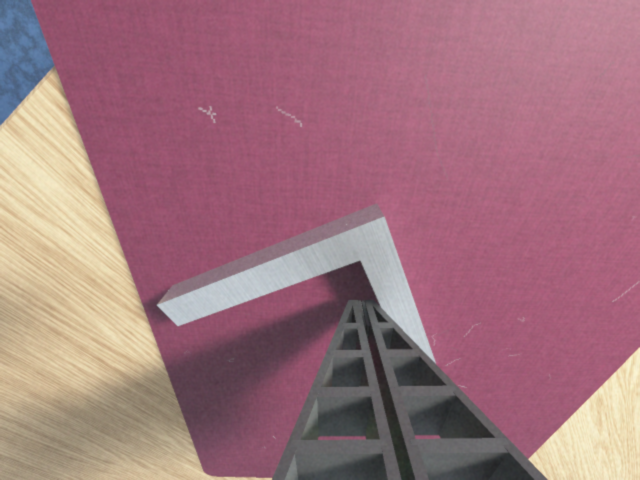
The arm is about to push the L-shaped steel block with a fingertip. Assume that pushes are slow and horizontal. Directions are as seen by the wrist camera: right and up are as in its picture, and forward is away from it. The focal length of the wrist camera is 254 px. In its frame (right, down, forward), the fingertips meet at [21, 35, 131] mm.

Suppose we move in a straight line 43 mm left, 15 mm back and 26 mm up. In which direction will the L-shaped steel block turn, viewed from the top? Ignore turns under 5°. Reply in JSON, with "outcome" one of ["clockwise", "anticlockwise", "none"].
{"outcome": "none"}

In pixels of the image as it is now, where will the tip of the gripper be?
[272, 258]

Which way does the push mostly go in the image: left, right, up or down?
left

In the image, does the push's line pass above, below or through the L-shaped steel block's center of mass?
Through it
